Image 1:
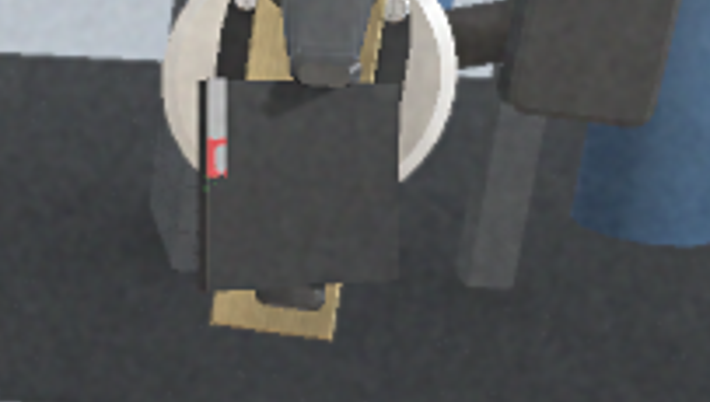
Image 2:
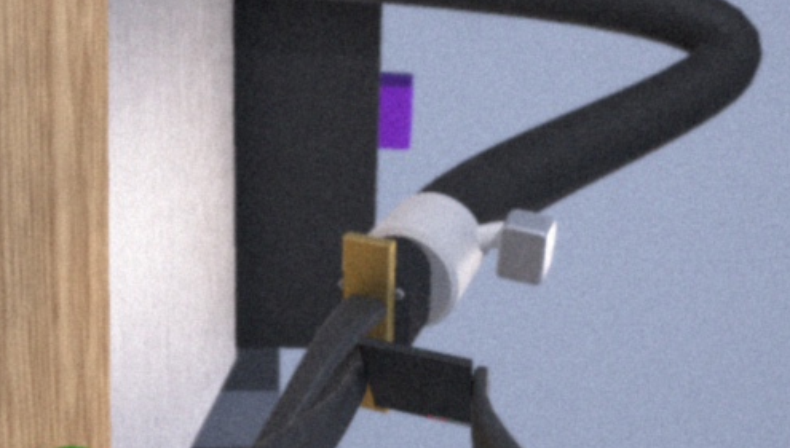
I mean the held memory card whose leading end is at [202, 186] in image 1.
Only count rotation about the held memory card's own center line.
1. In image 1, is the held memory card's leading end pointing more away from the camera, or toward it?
Toward
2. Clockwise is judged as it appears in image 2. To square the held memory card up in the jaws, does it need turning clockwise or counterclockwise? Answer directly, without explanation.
Counterclockwise
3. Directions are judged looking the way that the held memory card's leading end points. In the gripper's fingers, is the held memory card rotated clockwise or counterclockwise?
Clockwise
